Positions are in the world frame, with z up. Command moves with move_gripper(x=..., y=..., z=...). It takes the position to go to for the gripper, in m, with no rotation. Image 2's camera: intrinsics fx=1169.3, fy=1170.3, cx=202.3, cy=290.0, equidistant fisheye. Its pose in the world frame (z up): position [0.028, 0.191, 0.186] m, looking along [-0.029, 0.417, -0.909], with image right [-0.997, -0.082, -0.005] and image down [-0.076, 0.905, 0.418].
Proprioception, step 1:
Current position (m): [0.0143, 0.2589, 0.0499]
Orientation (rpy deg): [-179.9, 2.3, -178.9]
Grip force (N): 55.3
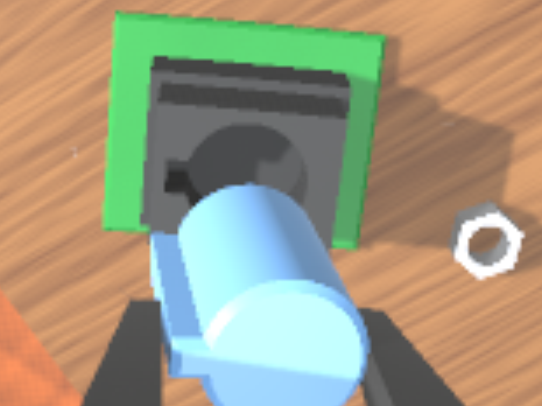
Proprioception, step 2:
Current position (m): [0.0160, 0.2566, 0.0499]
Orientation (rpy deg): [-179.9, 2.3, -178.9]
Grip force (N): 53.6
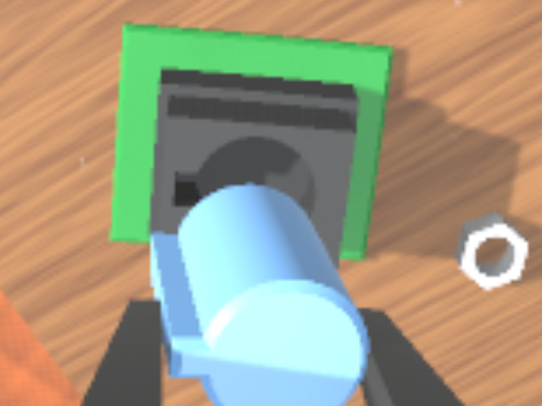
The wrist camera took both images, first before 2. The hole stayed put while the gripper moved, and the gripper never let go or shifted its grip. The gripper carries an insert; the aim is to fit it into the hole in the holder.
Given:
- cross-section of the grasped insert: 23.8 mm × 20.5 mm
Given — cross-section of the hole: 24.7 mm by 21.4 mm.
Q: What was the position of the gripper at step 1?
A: [0.0143, 0.2589, 0.0499]
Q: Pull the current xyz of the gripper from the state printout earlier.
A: [0.0160, 0.2566, 0.0499]
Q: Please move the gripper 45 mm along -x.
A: move_gripper(x=-0.0290, y=0.2566, z=0.0499)
